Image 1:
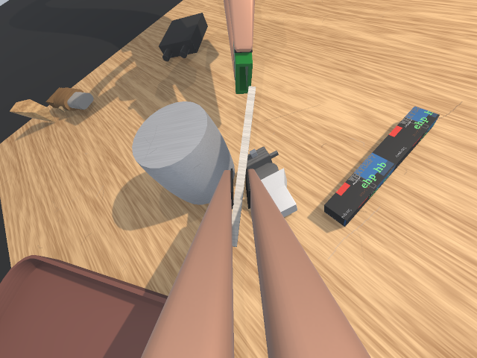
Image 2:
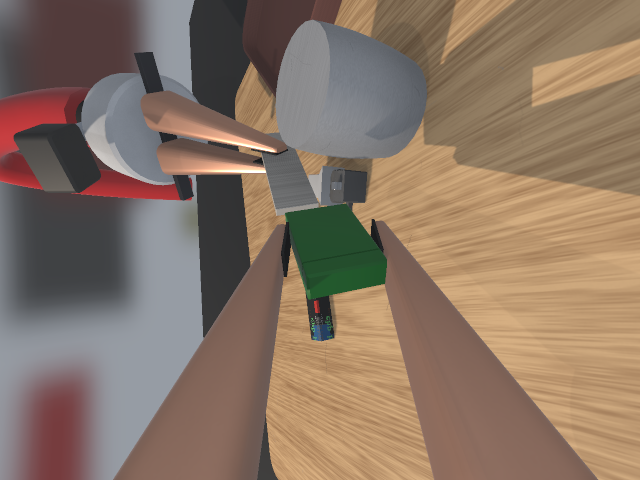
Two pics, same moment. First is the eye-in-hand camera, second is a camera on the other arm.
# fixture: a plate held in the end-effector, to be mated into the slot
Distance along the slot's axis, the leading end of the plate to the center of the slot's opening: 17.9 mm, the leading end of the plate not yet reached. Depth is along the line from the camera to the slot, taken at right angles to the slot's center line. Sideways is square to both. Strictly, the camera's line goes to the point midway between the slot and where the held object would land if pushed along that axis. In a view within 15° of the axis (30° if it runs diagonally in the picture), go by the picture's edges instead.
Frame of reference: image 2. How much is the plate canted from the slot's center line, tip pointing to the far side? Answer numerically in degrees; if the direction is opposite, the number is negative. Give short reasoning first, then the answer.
Tip at (297, 209)
50 mm back along its center line: (281, 160)
If it were straight, that would be at (282, 173)
The difference has a component of 12.5 px to the near side
At about 1.58 px/mm, that's 12.5 / 1.58 = 7.9 mm
Its tail end leans asin(7.9 / 50) = 9° that way, so its tip points to the far side
=> 9
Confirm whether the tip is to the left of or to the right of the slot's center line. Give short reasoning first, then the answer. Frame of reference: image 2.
Tip at (297, 209), slot at (317, 218)
Gap along the axis ≈ 17.9 mm
Pushed straight in, it lands at (305, 227)
Its miss has a component of 14.5 px left
Scale that way ≈ 2.28 px/mm
Offset = 14.5 / 2.28 = 6.4 mm
=> Left
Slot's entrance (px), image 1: (243, 80)
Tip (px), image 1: (251, 98)
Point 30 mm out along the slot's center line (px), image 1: (246, 120)
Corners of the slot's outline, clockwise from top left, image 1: (239, 67), (248, 67), (246, 91), (239, 91)
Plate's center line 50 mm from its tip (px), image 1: (241, 176)
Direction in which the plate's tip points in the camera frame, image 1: [0.12, -0.95, 0.29]
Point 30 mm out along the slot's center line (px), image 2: (303, 191)
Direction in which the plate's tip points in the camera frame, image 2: [0.25, 0.66, -0.71]
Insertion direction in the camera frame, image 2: [0.25, 0.53, -0.81]
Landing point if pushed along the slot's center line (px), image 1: (249, 73)
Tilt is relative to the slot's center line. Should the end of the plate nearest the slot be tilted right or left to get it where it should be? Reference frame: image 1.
left
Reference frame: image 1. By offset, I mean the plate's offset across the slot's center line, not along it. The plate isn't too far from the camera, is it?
No, it isn't.
